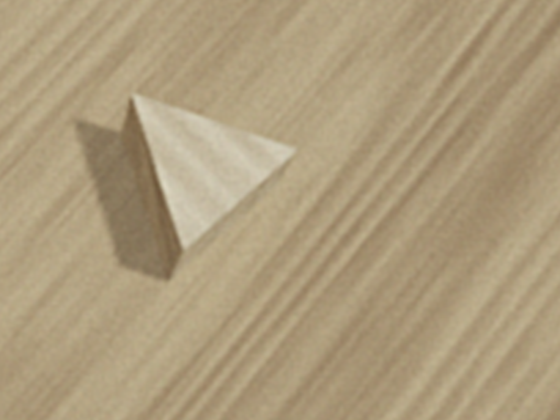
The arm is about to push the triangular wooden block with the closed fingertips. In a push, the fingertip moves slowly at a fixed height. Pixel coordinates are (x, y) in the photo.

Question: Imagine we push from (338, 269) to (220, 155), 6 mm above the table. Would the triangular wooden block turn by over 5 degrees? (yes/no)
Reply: yes
